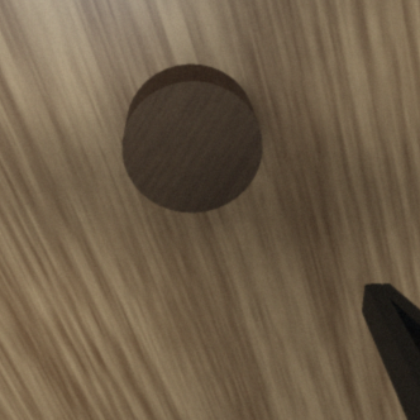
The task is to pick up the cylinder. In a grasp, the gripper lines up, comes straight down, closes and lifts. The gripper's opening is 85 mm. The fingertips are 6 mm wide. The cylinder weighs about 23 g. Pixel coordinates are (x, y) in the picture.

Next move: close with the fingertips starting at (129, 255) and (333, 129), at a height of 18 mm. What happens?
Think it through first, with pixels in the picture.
Way in: clear.
The fingers overlap it by 4 mm from their tips.
They meet a corner or a slope.
That's too steep for friction to hold.
Answer: It slips out as the fingers close.
